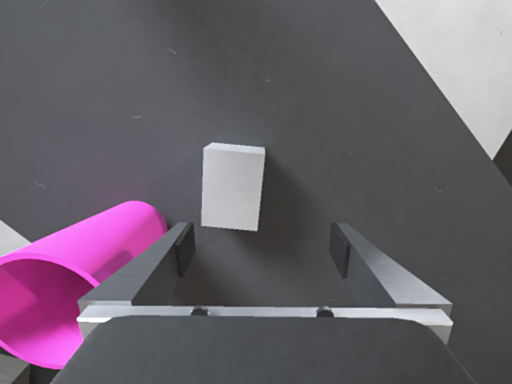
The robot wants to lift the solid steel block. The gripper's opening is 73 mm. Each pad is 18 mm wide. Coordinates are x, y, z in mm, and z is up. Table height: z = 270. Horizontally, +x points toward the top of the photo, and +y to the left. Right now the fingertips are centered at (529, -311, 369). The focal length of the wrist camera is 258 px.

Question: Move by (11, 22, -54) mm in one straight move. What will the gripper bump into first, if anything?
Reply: Nothing
